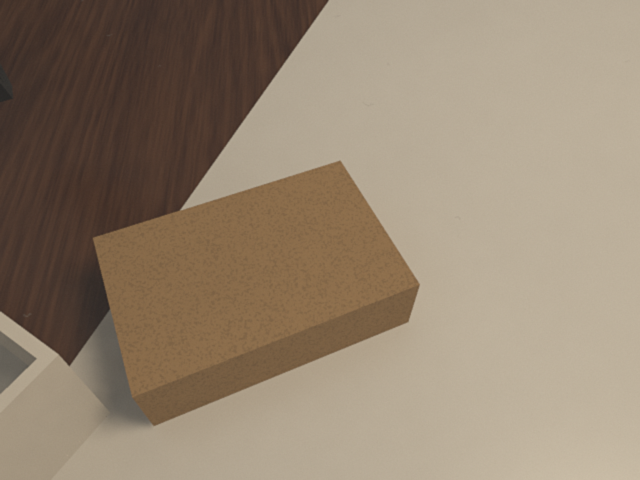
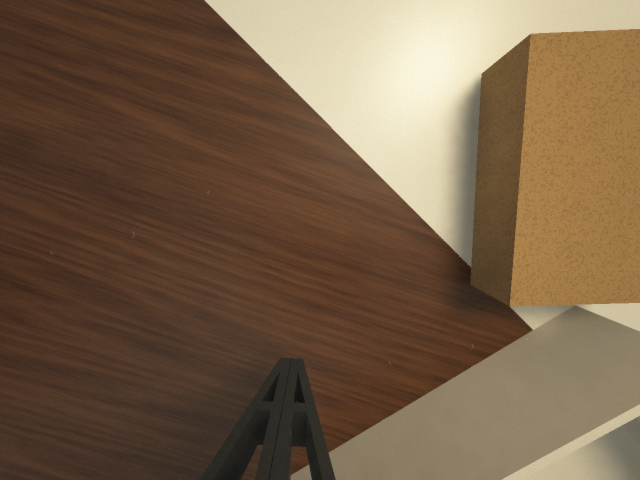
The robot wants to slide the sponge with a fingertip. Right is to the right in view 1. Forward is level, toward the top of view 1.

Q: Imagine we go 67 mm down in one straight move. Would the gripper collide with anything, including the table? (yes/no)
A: yes
